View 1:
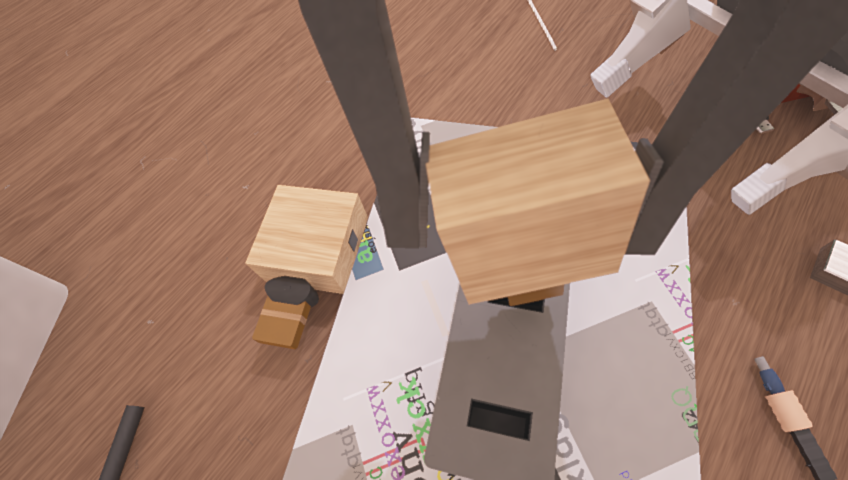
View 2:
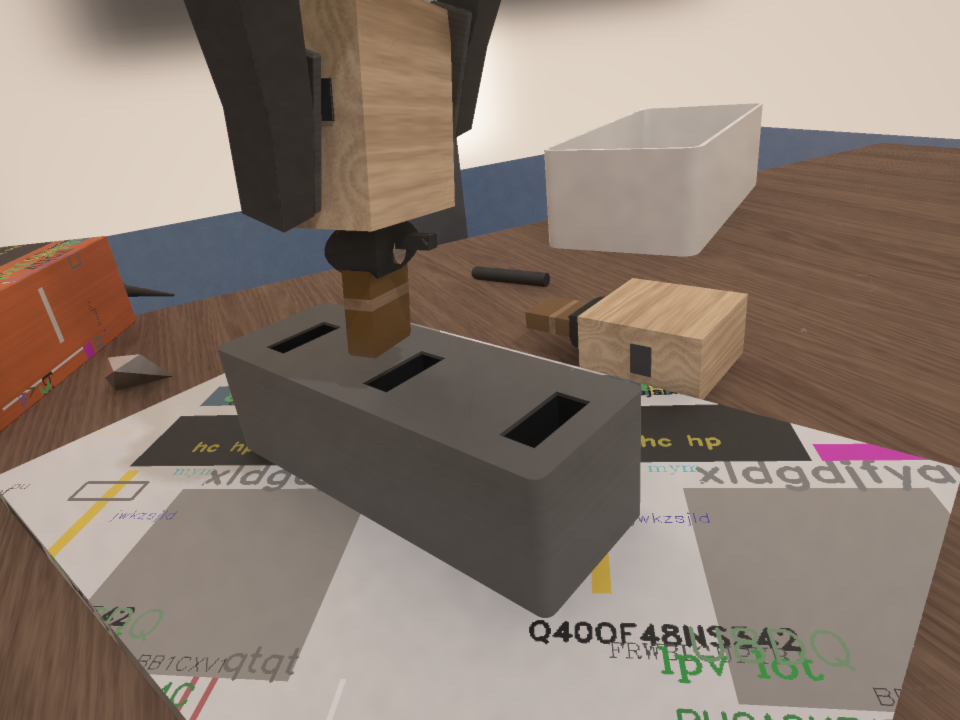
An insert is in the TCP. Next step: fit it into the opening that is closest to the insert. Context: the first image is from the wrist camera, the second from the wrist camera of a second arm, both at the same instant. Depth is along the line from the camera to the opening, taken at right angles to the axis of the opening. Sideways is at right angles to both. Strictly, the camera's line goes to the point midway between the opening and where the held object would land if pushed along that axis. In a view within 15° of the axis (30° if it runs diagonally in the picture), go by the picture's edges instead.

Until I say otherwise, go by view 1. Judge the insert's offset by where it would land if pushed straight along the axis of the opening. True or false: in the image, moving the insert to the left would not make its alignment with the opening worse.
True

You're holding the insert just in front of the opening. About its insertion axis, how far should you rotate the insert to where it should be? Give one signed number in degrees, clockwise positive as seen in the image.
+21°

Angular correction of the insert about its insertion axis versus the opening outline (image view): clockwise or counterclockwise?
clockwise

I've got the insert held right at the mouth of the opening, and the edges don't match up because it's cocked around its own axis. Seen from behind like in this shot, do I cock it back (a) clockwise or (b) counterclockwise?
a

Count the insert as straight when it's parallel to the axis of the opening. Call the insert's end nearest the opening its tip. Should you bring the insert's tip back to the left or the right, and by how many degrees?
The left, 8°

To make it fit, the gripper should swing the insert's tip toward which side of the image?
Left

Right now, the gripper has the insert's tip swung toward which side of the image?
Right

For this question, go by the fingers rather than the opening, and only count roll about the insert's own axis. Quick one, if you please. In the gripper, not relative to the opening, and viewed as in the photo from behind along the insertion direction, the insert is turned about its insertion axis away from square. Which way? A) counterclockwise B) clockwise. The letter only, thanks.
A

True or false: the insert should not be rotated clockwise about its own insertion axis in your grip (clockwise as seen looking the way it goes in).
False

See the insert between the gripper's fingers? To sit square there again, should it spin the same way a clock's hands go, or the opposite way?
It should spin the same way as a clock's hands, by 9°.
